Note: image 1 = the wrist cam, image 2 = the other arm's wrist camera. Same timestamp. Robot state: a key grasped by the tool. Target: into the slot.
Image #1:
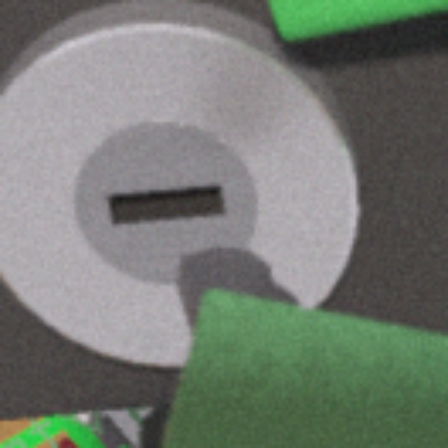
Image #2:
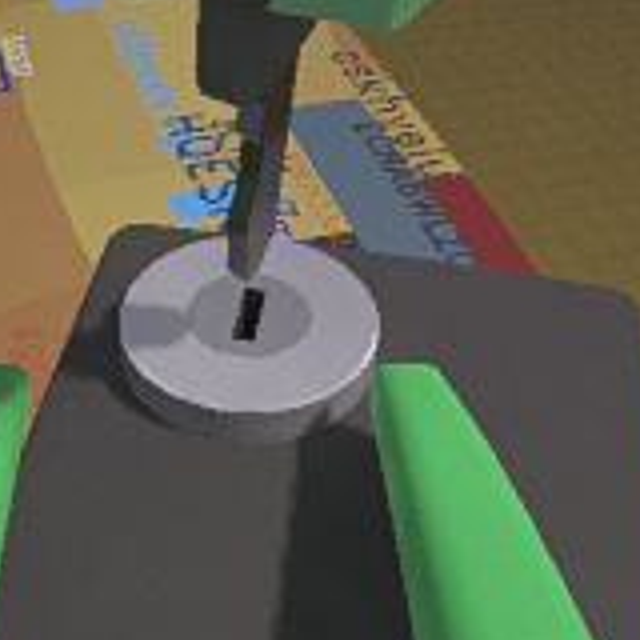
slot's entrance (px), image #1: [166, 204]
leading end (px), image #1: [231, 262]
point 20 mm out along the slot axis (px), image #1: [151, 325]
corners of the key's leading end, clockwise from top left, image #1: [216, 246], [250, 249], [246, 278], [212, 275]
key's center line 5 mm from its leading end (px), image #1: [239, 286]
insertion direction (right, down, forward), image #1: [-0.10, -0.56, 0.82]
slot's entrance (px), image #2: [249, 314]
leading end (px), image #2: [244, 270]
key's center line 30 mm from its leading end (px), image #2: [268, 58]
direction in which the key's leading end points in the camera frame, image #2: [-0.04, 0.50, 0.87]
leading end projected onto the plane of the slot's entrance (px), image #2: [243, 347]
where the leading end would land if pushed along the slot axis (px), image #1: [236, 195]
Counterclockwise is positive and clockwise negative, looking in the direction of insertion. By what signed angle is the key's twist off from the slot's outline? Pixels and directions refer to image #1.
-16.4°
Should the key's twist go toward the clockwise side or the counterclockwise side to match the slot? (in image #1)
counterclockwise
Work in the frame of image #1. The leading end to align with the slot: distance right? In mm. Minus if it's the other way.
-5
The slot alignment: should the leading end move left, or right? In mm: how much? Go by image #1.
left, 5 mm
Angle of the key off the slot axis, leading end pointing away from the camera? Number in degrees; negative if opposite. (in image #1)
7.3
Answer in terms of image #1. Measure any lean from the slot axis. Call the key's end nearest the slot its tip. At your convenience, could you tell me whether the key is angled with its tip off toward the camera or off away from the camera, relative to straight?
Away
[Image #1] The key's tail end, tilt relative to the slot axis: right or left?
right
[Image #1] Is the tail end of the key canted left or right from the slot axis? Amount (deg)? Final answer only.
right, 8.9 degrees
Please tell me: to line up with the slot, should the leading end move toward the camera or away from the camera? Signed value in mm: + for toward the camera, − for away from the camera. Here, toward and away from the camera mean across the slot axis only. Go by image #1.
-2
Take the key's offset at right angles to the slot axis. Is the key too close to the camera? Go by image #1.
Yes.
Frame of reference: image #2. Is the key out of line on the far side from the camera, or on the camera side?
On the camera side, 6 mm.
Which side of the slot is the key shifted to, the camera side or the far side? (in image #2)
The camera side, 6 mm.
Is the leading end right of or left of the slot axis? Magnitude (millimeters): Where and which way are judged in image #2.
left, 1 mm
